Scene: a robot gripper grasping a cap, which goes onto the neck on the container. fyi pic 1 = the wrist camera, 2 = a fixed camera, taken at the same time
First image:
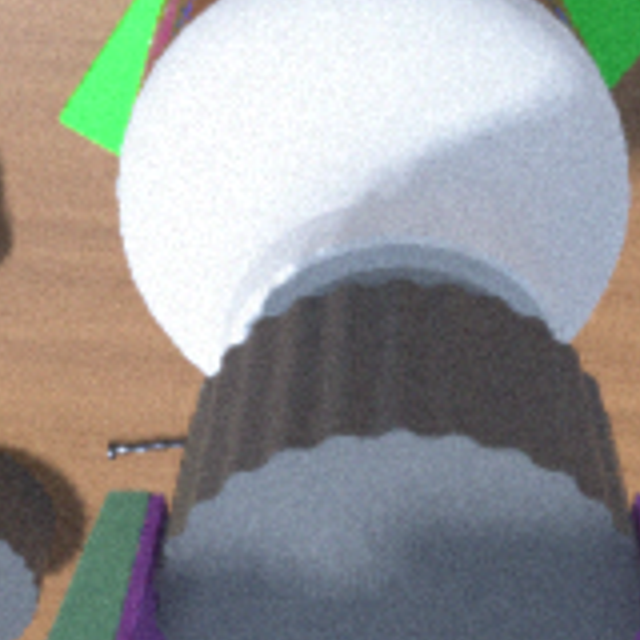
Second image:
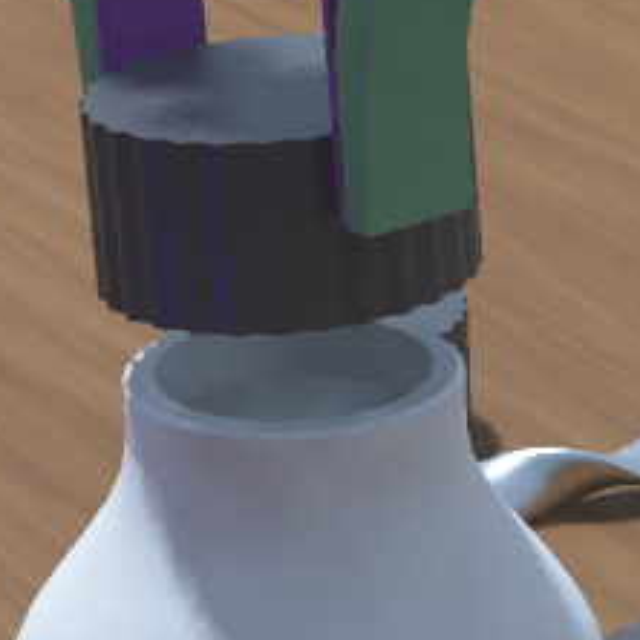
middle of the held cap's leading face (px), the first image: (400, 454)
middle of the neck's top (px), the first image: (395, 387)
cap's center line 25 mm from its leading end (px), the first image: (400, 617)
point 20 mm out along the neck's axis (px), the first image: (406, 494)
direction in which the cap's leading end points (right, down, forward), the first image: [0.00, -0.55, 0.84]
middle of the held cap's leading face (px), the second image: (289, 272)
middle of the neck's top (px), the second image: (293, 367)
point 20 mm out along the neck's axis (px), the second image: (287, 225)
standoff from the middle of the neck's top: 13.3 mm
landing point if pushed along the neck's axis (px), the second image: (293, 366)
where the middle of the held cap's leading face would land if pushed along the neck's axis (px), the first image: (393, 385)
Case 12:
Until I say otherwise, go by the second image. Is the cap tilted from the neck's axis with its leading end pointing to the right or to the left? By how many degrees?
right, 2°
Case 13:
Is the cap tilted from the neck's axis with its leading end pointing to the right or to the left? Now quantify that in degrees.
right, 2°
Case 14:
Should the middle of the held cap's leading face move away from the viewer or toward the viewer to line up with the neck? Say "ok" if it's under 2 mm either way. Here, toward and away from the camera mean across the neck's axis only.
ok
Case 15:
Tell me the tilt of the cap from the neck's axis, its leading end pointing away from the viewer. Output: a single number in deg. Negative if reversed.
-3
